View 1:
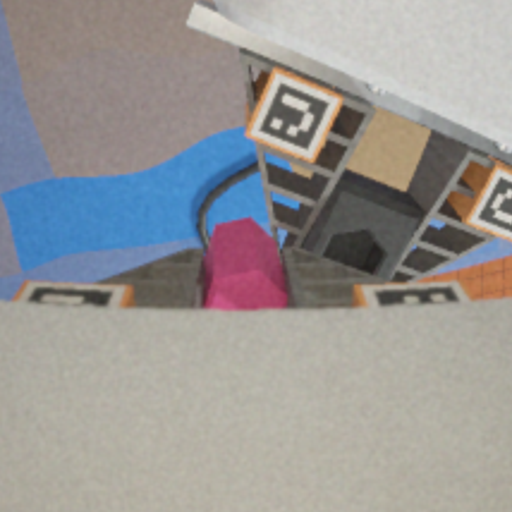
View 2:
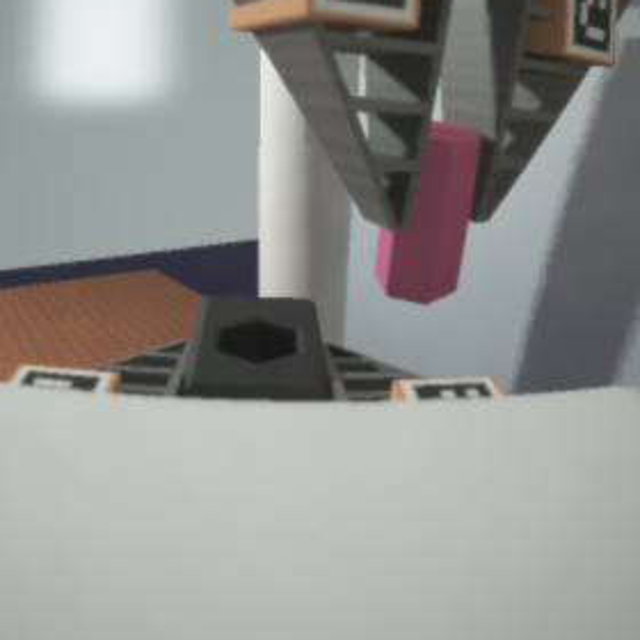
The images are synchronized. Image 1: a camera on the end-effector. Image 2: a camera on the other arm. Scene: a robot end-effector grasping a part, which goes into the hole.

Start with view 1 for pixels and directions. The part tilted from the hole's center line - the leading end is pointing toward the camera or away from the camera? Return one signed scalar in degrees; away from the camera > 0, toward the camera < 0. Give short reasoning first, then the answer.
Leading end at (240, 247)
20 mm back along its center line: (243, 285)
If it were straight, that would be at (241, 289)
The difference has a component of 4.2 px toward the camera
At about 4.46 px/mm, that's 4.2 / 4.46 = 0.9 mm
Its tail end leans asin(0.9 / 20) = 3° that way, so its leading end points away from the camera
Final answer: 3

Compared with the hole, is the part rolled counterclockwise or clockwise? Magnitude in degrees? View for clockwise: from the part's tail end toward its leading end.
counterclockwise, 5°

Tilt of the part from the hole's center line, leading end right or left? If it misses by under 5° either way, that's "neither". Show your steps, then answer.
Leading end at (240, 247)
20 mm back along its center line: (243, 285)
If it were straight, that would be at (241, 289)
The difference has a component of 3.4 px right
At about 5.06 px/mm, that's 3.4 / 5.06 = 0.7 mm
Its tail end leans asin(0.7 / 20) = 2° that way, so its leading end points left
Final answer: neither

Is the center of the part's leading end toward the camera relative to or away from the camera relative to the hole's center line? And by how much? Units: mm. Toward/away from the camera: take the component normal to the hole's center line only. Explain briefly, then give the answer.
View 1: leading end at (240, 247), hole at (351, 260)
View 2: leading end at (413, 287), hole at (258, 337)
Let g be the gap along the axis, d the offset away from view 1's camera, and s the offset to the right in view 1
s ≈ -25.4 mm
In view 1 it looks -12.4 mm out along the axis: 0.48 g + 0.86 d + 0.16 s = -12.4
In view 2 it looks 9.9 mm out along the axis: 0.87 g + 0.39 d - 0.29 s = 9.9
Solving: g = 9.7 mm, d = -15.1 mm
Final answer: toward, 15.1 mm

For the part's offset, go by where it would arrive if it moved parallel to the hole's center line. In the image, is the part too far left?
Yes

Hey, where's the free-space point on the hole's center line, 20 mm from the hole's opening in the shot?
(368, 298)

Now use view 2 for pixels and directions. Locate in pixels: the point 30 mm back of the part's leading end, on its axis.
(434, 132)

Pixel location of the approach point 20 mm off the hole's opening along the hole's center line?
(261, 237)

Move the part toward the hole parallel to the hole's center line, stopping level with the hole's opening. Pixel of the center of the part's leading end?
(407, 331)

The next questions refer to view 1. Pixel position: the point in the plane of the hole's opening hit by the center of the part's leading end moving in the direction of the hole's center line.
(239, 230)

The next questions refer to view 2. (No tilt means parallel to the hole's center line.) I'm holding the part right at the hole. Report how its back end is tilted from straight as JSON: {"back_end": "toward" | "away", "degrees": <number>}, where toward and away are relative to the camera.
{"back_end": "toward", "degrees": 3}

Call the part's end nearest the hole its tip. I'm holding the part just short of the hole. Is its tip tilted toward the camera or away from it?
Away from the camera.
